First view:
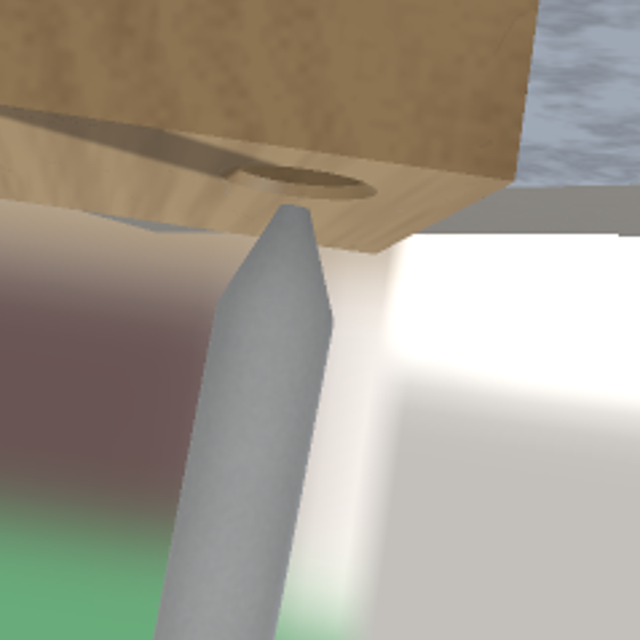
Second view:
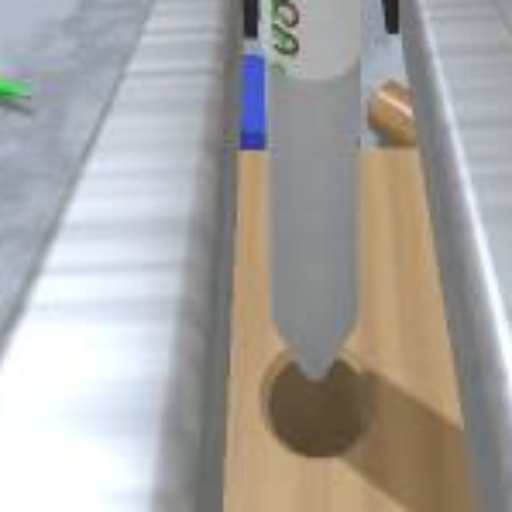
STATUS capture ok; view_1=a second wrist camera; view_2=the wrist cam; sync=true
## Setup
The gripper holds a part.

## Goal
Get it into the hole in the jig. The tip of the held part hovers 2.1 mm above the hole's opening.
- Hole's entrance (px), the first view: (297, 183)
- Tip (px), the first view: (295, 207)
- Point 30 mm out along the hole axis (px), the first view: (254, 489)
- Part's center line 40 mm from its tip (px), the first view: (219, 608)
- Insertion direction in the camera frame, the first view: [0.15, -0.99, 0.03]
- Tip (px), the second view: (314, 370)
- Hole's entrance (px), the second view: (317, 396)
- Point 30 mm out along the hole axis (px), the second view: (305, 211)
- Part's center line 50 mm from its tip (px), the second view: (312, 48)
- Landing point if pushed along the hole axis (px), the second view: (315, 382)
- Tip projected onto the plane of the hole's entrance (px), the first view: (297, 186)
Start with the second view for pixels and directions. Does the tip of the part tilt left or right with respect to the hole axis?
Left
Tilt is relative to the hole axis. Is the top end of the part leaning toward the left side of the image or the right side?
Right side
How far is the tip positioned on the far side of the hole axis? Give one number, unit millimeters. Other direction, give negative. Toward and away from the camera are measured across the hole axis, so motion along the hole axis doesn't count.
+2
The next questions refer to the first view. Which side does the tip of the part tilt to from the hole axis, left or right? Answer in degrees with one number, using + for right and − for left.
+3
